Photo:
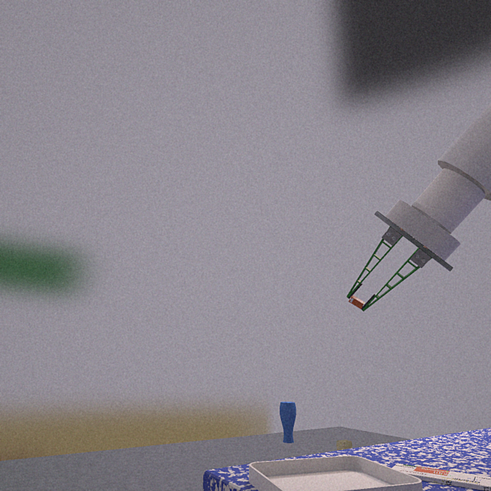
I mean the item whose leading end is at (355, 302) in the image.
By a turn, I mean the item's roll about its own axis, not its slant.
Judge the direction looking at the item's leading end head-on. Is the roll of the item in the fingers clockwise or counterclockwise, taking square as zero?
Counterclockwise

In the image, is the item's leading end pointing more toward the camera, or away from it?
Toward
